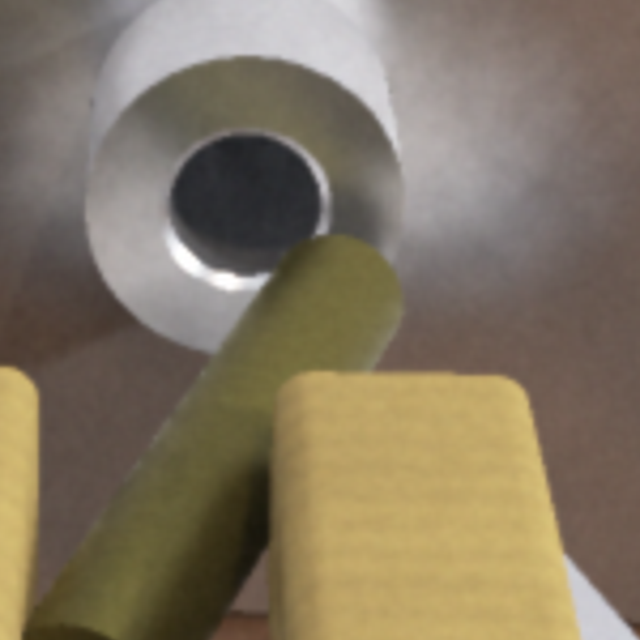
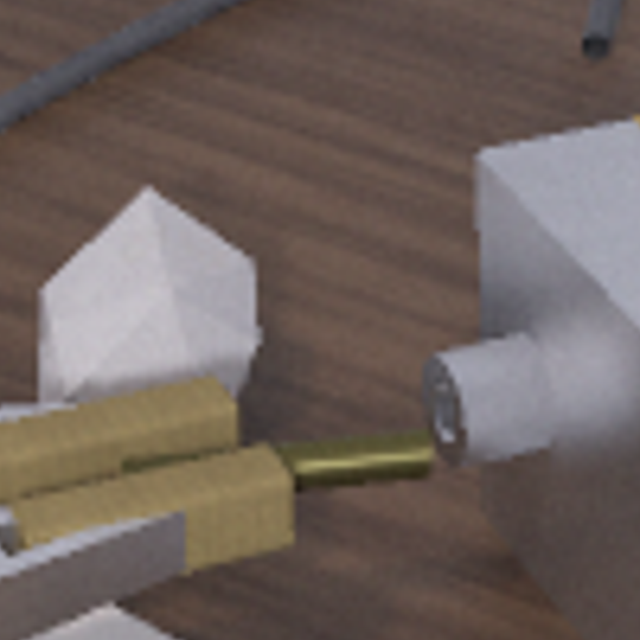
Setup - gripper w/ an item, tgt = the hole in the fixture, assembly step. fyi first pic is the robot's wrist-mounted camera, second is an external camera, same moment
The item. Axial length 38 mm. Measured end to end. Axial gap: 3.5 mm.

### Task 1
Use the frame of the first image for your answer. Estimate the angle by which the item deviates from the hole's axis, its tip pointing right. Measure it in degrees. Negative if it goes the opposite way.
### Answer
+17
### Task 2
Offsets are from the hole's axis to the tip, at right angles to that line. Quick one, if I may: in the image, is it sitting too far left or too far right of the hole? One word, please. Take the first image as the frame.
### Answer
right
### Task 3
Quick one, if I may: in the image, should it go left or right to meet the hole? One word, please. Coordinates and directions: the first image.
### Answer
left
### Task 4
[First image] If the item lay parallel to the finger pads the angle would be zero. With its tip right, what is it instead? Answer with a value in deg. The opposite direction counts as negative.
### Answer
+17
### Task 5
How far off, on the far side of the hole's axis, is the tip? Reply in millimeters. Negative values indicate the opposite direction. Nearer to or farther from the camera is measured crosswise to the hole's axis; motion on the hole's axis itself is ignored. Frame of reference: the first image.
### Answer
+3
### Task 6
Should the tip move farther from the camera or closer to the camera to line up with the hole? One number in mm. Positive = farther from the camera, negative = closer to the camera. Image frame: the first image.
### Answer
-3
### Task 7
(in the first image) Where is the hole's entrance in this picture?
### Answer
(245, 209)
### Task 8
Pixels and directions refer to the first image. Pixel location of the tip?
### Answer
(337, 297)
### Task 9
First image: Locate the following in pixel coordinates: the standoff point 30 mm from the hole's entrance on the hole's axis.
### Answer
(258, 492)
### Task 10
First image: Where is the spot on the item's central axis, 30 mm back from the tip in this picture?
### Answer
(142, 597)
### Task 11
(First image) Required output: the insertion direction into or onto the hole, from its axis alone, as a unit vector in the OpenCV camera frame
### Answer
[0.03, -0.48, 0.88]
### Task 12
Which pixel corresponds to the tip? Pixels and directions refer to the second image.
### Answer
(431, 452)
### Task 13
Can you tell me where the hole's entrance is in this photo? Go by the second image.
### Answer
(443, 411)
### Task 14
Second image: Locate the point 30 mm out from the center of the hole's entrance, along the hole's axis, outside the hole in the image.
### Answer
(216, 465)
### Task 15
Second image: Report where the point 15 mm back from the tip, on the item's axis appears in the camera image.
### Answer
(311, 465)
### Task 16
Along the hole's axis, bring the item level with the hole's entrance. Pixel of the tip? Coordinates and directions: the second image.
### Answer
(456, 446)
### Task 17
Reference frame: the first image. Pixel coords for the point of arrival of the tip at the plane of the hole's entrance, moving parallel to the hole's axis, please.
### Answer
(334, 269)
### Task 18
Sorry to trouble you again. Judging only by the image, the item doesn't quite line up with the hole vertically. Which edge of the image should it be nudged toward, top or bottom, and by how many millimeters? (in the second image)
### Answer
Top, 5 mm
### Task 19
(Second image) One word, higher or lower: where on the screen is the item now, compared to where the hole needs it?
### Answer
lower
